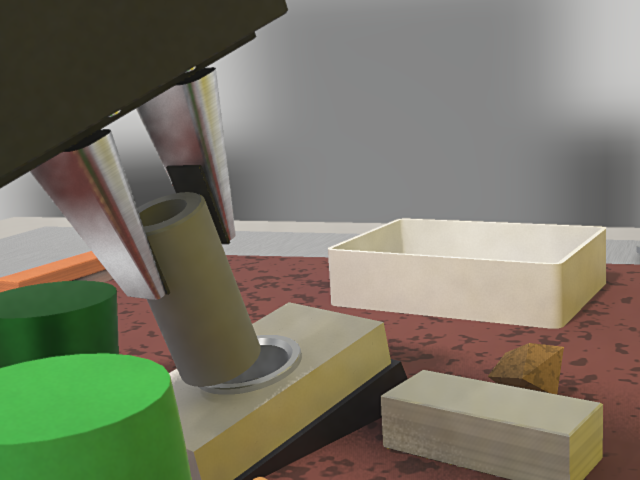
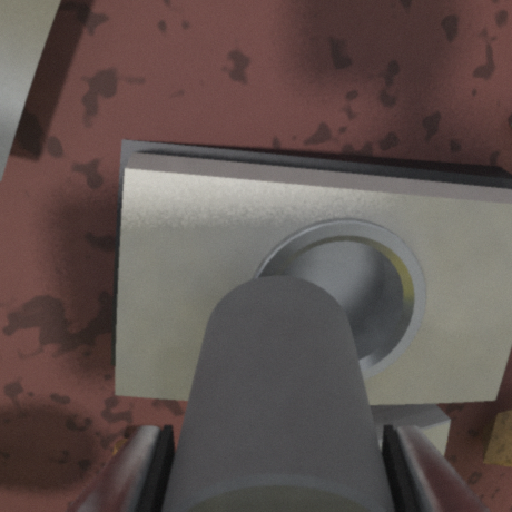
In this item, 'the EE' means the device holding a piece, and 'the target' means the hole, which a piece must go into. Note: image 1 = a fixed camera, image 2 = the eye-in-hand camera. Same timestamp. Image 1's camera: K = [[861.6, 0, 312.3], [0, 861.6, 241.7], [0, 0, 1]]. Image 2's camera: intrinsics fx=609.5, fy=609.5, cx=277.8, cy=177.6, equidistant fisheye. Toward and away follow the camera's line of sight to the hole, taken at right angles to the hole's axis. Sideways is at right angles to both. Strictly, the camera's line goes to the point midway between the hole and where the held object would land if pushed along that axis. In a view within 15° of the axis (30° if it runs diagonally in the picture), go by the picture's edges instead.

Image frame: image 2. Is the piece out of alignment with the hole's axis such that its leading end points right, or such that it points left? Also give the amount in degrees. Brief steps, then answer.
Leading end at (278, 343)
30 mm back along its center line: (278, 426)
If it were straight, that would be at (304, 426)
The difference has a component of 23.8 px left
At about 6.01 px/mm, that's 23.8 / 6.01 = 4.0 mm
Its rear end leans asin(4.0 / 30) = 8° that way, so its leading end points right
Answer: Right, 8 degrees
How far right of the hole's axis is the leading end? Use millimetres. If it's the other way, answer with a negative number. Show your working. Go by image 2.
Leading end at (278, 343), hole at (340, 310)
Gap along the axis ≈ 8.6 mm
Pushed straight in, it lands at (272, 325)
Its miss has a component of 67.8 px left
Scale that way ≈ 4.49 px/mm
Offset = 67.8 / 4.49 = 15.1 mm
Answer: -15.1
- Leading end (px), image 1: (220, 360)
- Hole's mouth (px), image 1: (246, 359)
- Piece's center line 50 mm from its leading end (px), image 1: (172, 241)
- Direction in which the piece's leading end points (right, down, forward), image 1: [0.28, 0.86, 0.42]
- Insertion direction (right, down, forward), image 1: [0.19, 0.93, 0.33]
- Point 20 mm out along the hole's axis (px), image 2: (364, 352)
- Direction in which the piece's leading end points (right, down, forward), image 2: [0.00, -0.22, 0.98]
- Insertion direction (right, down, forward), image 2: [-0.15, -0.22, 0.96]
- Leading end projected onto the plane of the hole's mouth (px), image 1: (225, 380)
